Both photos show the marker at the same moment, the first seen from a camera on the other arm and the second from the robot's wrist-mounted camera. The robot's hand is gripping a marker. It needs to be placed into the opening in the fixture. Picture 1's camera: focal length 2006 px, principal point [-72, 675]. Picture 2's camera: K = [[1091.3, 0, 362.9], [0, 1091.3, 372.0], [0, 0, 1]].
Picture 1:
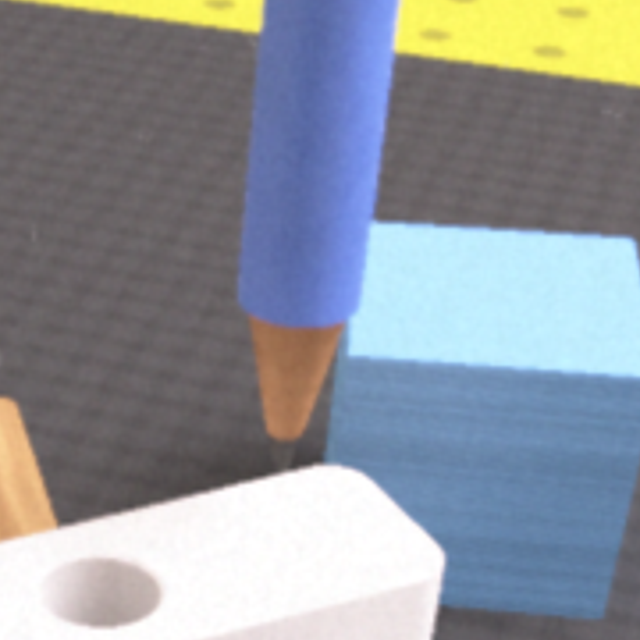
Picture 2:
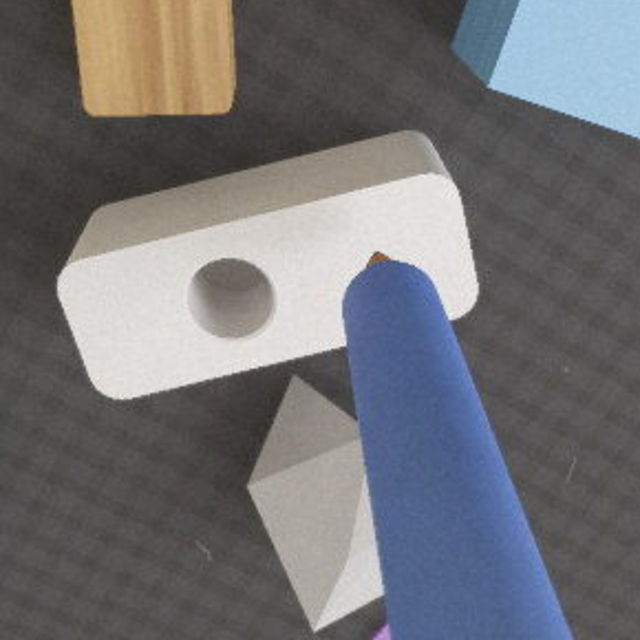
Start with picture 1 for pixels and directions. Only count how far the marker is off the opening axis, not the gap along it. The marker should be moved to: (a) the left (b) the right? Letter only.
a
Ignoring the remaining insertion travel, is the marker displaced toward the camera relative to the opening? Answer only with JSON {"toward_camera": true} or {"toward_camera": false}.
{"toward_camera": false}
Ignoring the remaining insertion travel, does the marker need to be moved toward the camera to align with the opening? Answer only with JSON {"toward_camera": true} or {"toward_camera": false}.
{"toward_camera": true}
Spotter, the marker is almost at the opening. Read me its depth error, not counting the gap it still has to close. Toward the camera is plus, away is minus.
-17.3 mm
